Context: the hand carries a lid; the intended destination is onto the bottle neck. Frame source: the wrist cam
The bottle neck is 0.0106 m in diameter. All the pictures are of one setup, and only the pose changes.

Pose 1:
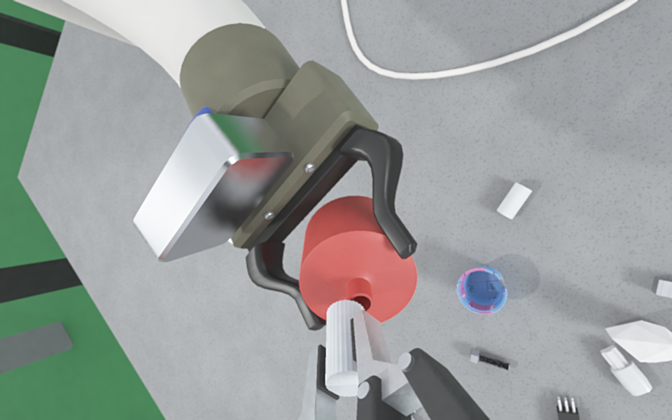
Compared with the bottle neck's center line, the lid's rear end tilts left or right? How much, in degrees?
1.0 degrees left
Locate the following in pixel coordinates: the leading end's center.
[345, 313]
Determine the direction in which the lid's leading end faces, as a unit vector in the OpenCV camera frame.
[0.00, -0.55, 0.83]

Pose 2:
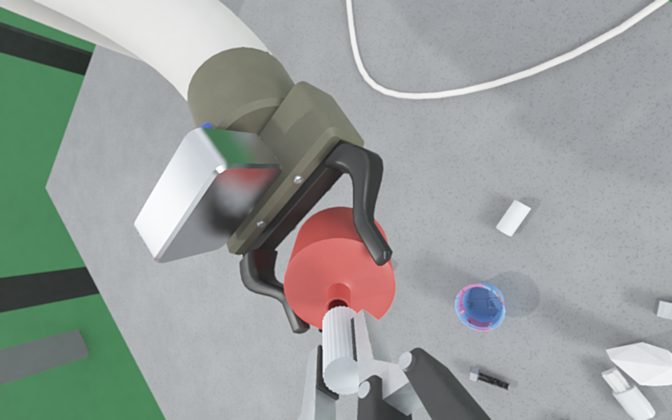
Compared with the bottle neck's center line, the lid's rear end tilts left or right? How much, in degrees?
4.5 degrees right
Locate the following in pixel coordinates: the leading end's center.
[341, 322]
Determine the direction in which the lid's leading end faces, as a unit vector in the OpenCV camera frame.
[-0.03, -0.28, 0.96]

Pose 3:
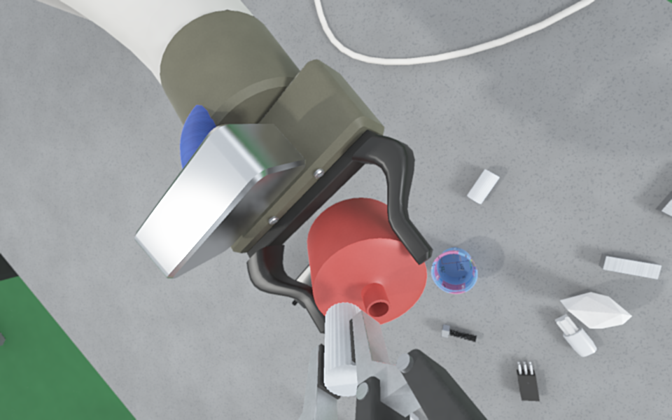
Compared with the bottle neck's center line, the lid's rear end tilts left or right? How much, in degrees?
6.5 degrees left
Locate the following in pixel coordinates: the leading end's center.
[344, 317]
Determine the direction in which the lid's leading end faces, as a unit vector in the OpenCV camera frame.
[0.00, -0.44, 0.90]

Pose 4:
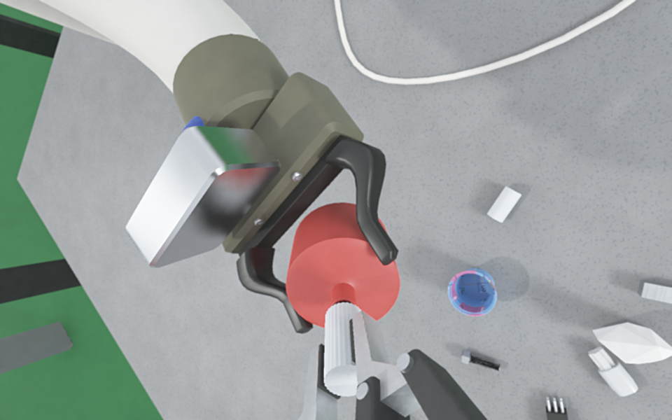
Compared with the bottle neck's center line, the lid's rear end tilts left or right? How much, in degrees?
0.0 degrees
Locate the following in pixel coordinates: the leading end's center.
[344, 317]
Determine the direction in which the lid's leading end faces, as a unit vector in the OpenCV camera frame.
[0.00, -0.44, 0.90]

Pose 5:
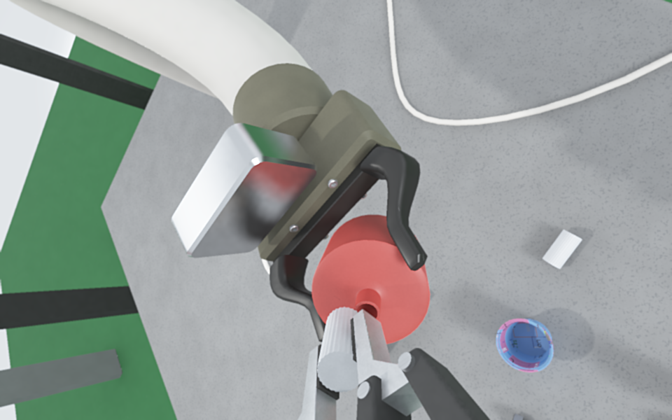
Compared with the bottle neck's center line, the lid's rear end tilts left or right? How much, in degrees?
3.5 degrees right
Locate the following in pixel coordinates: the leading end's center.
[345, 324]
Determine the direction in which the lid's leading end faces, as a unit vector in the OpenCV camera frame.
[0.09, -0.21, 0.97]

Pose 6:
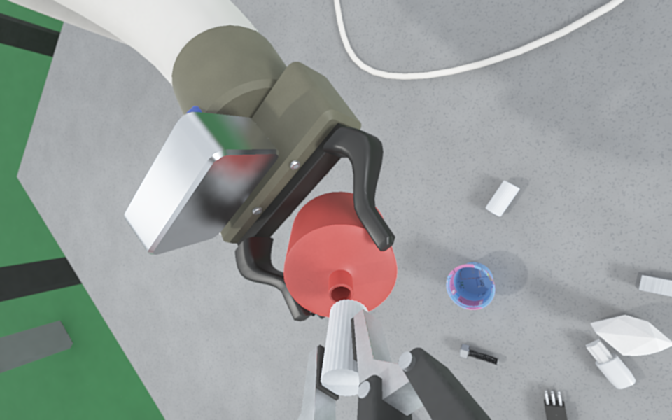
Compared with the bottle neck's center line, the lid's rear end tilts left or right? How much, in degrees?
6.3 degrees left
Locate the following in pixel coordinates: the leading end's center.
[349, 313]
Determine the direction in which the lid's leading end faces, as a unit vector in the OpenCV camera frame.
[0.10, -0.53, 0.84]

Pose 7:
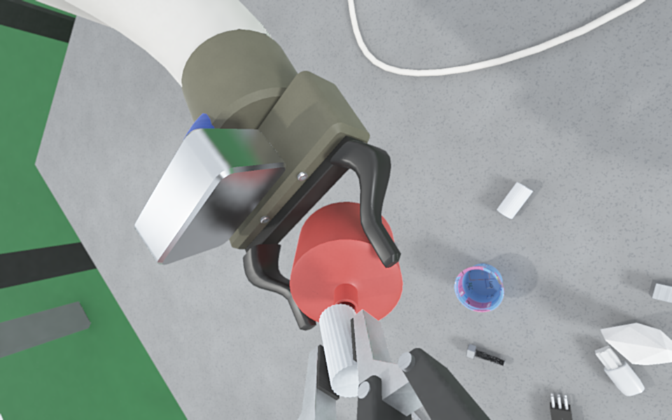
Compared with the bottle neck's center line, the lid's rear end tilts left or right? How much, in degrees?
11.3 degrees right
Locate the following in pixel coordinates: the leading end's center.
[337, 319]
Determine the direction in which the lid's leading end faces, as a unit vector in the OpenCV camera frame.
[-0.16, -0.42, 0.89]

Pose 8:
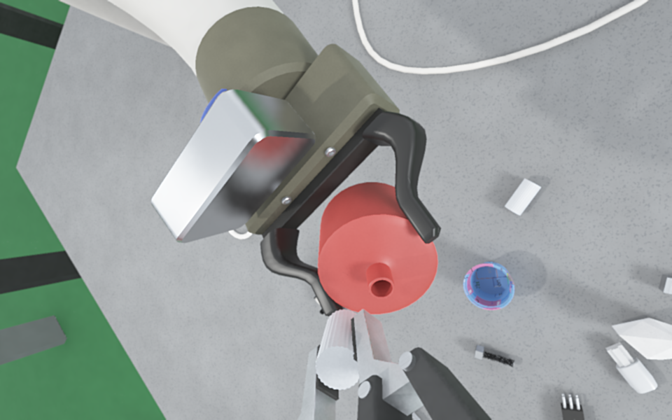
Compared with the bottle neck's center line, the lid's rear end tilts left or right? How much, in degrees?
3.8 degrees left
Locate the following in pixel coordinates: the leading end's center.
[345, 327]
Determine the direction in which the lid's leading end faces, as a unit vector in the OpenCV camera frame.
[0.11, -0.13, 0.99]
